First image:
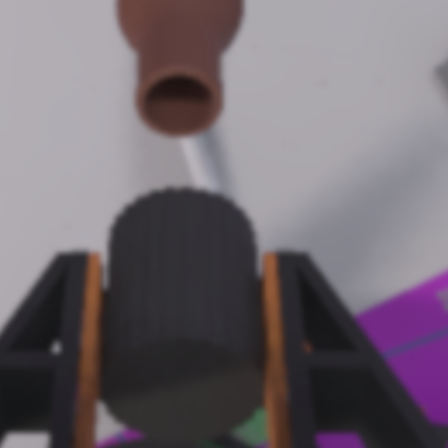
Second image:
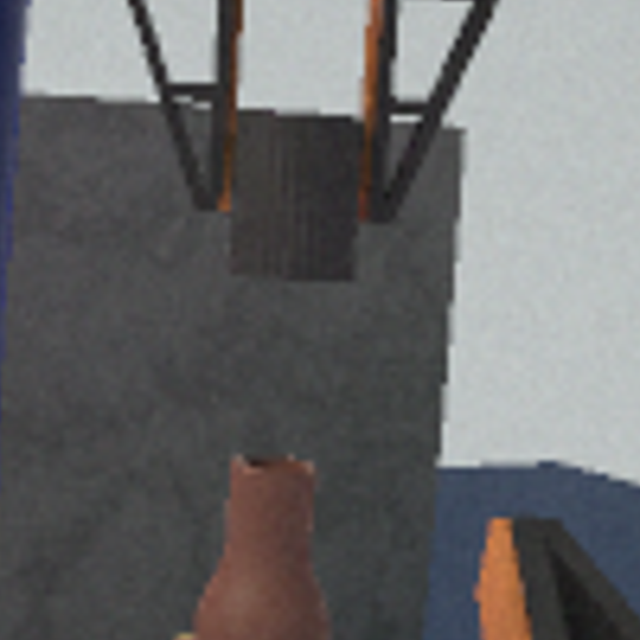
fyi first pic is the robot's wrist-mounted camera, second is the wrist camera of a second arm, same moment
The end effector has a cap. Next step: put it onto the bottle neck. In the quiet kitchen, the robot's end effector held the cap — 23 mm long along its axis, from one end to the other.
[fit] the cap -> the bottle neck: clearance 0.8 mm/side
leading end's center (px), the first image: (182, 241)
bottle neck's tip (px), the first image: (179, 104)
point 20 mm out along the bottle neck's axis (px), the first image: (178, 204)
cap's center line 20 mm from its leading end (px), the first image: (181, 373)
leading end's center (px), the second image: (290, 276)
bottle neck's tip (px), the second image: (274, 463)
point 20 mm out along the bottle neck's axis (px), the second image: (283, 323)
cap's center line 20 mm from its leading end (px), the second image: (299, 133)
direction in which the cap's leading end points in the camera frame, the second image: [-0.05, 0.97, 0.23]
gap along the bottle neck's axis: 0.0266 m
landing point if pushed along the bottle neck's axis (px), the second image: (277, 463)
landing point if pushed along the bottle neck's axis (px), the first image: (182, 103)
